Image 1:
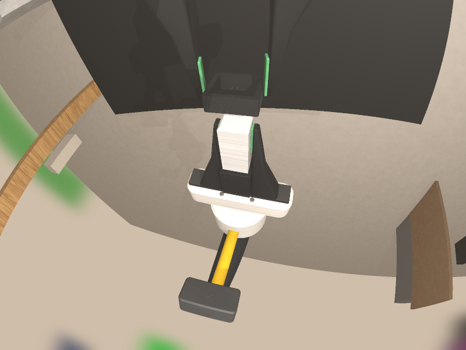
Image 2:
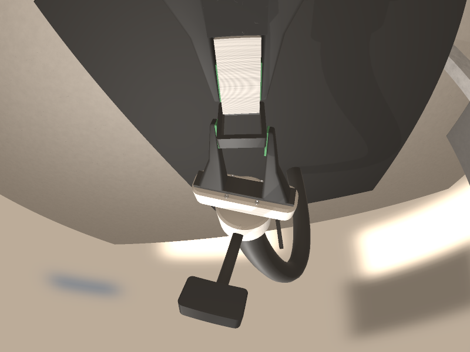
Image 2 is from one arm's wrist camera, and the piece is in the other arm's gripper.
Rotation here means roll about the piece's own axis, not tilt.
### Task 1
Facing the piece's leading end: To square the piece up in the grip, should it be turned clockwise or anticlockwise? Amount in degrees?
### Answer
Clockwise, 13°

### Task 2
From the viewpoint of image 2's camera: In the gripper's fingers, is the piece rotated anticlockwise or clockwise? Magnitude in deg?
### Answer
Anticlockwise, 13°

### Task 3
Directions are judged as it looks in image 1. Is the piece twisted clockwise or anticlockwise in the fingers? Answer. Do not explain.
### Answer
Clockwise

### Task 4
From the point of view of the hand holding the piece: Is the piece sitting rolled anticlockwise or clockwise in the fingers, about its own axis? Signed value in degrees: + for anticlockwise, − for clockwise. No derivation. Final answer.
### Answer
-13
